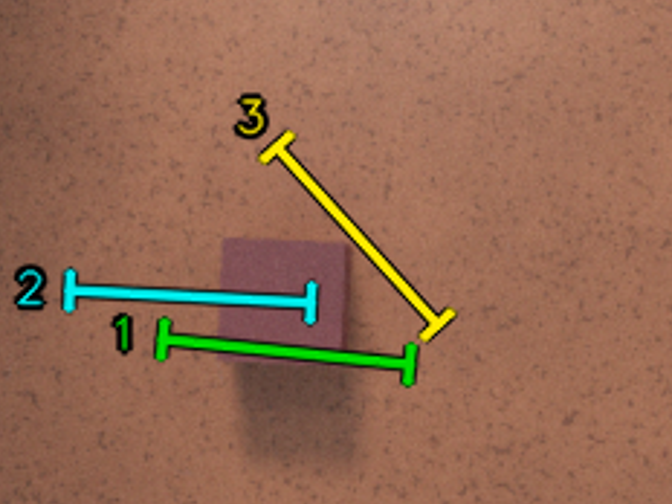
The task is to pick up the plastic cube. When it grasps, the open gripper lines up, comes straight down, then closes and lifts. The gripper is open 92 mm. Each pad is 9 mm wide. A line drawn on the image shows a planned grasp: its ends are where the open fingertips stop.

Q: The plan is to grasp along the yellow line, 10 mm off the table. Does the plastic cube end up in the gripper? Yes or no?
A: No
